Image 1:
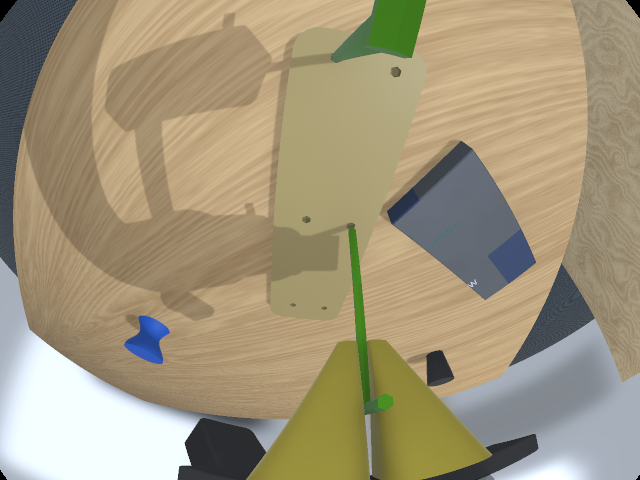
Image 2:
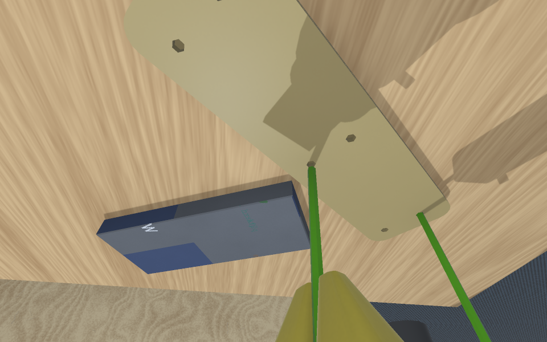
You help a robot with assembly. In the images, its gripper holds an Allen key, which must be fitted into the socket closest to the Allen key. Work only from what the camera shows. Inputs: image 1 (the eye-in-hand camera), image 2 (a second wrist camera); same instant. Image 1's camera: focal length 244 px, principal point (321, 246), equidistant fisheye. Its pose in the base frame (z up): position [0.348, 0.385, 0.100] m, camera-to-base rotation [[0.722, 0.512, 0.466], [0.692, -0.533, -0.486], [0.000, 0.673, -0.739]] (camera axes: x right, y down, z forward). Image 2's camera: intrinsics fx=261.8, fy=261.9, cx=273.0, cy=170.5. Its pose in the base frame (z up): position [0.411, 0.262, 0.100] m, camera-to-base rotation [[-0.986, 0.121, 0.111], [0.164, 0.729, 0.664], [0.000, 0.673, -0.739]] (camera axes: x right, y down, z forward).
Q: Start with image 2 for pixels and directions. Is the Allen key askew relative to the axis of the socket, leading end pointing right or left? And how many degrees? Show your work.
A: Leading end at (311, 169)
50 mm back along its center line: (316, 268)
If it were straight, that would be at (328, 275)
The difference has a component of 10.5 px left
At about 3.26 px/mm, that's 10.5 / 3.26 = 3.2 mm
Its back end leans asin(3.2 / 50) = 4° that way, so its leading end points right
=> right, 4°
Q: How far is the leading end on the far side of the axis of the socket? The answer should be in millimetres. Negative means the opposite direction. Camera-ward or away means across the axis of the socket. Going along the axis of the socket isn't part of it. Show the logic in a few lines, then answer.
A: Image 2: leading end at (311, 169), socket at (311, 164)
Image 1: leading end at (351, 230), socket at (350, 225)
Let g be the gap along the axis, d the offset away from image 2's camera, and s the offset to the right in image 2
s ≈ -0.2 mm
In image 2 it looks 2.1 mm out along the axis: 0.66 g + 0.75 d = 2.1
In image 1 it looks 1.9 mm out along the axis: 0.62 g - 0.48 d - 0.62 s = 1.9
Solving: g = 3.0 mm, d = 0.2 mm
=> 0.2
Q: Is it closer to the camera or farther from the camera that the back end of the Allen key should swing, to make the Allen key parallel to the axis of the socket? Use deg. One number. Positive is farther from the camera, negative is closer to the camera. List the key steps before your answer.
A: If it were straight, the Allen key would be seen about 43° from end-on
It's seen about 37° from end-on
Its back end leans 43 - 37 = 6° closer to the camera, so its leading end points farther from the camera
=> 6
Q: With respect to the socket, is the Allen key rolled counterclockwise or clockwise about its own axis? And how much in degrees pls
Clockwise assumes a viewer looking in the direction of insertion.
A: Unclear from this view: probably between 8° clockwise and 24° counterclockwise. I'd look again from closer, or from another side.
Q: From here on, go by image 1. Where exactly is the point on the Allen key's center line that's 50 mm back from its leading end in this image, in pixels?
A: (360, 332)
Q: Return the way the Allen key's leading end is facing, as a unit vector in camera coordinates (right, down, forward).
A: [0.01, -0.75, 0.66]
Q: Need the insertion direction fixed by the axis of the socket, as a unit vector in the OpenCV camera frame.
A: [0.00, -0.67, 0.74]
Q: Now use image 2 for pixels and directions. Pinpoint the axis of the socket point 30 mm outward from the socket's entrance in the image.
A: (319, 216)
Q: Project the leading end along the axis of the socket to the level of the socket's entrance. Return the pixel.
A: (310, 164)
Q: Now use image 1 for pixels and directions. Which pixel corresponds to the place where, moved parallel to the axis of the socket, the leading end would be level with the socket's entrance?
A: (351, 226)
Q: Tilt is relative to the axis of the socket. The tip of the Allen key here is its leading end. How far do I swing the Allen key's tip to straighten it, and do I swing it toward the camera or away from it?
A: 6°, away from the camera
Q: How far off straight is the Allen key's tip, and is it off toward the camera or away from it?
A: 6°, toward the camera
